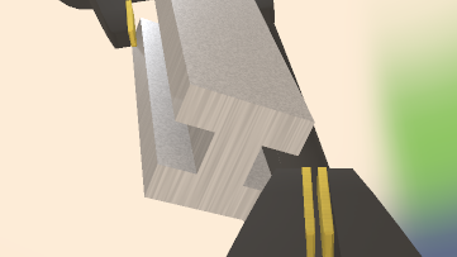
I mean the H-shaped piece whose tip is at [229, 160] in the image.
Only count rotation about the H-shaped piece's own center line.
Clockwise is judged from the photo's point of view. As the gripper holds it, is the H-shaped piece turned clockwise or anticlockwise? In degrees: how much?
Clockwise, 29°
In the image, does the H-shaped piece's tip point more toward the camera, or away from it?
Toward
